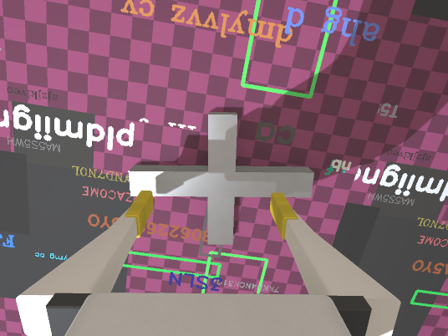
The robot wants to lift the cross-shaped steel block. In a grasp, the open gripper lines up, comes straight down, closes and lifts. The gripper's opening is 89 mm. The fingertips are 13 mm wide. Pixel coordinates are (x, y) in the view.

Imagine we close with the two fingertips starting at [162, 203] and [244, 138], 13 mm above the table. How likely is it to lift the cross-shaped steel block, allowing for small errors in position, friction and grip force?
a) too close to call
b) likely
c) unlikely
a
